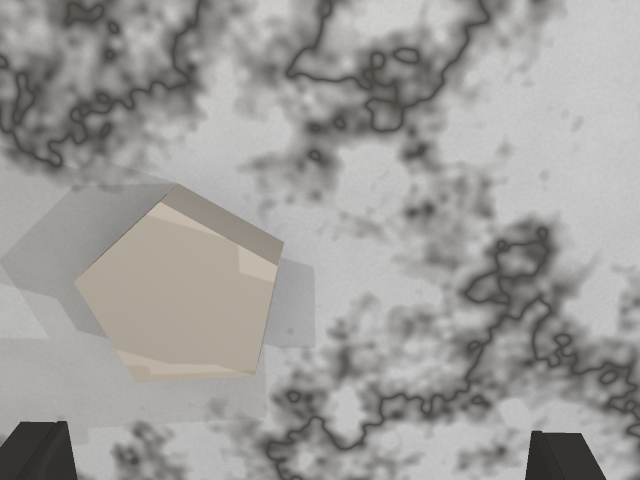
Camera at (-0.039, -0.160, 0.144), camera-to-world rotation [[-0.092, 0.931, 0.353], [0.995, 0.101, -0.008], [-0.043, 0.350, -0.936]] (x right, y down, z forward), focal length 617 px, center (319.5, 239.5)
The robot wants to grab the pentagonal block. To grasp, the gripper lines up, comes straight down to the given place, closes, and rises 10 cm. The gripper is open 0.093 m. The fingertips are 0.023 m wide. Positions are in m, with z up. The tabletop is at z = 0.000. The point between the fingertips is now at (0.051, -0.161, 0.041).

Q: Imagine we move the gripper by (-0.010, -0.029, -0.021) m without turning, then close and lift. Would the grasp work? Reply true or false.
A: false
